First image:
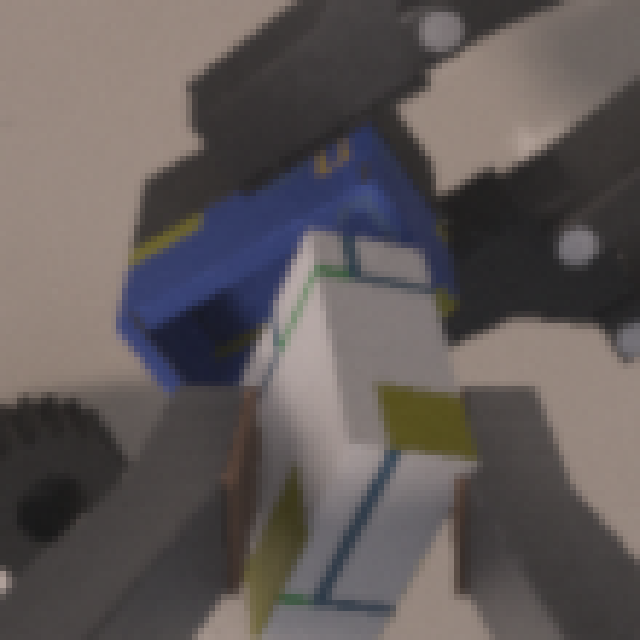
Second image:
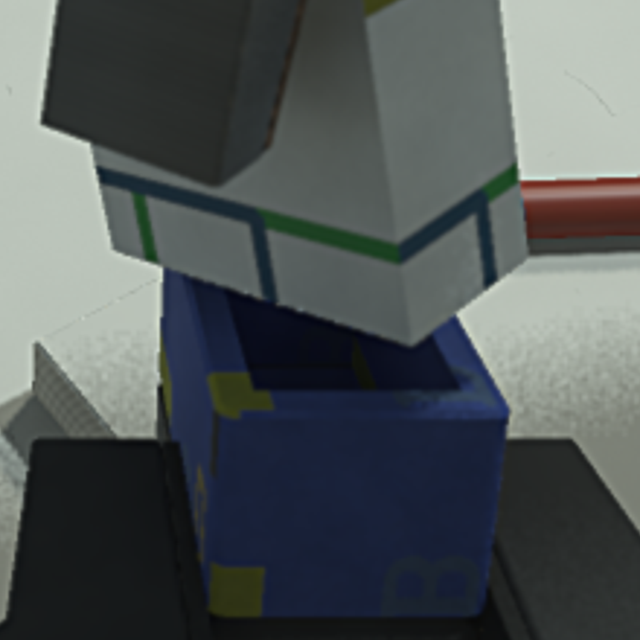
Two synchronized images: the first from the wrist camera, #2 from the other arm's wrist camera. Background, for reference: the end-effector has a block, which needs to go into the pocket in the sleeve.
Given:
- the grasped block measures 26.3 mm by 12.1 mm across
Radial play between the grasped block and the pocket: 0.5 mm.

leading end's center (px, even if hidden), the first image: x=321, y=332
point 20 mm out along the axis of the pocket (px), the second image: x=337, y=20
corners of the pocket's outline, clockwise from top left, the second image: x=200, y=208, x=365, y=208, x=462, y=391, x=253, y=391
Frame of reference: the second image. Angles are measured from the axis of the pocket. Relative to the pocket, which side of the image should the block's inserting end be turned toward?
Left
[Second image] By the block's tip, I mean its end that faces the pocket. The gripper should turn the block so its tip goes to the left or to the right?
So the tip goes to the left.
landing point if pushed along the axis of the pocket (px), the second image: x=304, y=310
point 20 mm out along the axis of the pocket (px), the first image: x=287, y=426
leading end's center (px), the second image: x=308, y=259
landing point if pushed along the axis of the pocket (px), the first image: x=320, y=312
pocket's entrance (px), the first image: x=287, y=316
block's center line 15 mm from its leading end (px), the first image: x=340, y=436
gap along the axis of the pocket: 3.9 mm
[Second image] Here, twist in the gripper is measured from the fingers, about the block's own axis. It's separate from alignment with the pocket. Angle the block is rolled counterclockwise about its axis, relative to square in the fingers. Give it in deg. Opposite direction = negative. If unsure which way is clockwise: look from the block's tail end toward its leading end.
-22
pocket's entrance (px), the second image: x=316, y=289
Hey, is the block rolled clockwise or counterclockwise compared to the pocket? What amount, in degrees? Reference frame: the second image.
39 deg counterclockwise
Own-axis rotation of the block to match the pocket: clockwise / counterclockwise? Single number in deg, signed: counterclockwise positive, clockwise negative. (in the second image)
-39
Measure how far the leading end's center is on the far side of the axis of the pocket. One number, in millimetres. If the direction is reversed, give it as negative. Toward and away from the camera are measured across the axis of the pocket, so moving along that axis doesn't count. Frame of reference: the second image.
-3.4
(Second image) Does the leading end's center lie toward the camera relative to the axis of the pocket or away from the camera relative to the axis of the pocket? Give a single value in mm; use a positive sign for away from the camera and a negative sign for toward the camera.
-3.4
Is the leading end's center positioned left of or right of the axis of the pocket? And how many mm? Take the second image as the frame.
0.7 mm left
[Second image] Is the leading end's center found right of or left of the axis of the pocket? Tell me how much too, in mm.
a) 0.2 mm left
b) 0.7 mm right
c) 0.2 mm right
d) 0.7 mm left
d
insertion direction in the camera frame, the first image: [-0.08, -0.43, 0.90]
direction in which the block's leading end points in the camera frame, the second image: [0.21, 0.92, 0.34]
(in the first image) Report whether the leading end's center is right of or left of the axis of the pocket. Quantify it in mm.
3.5 mm right
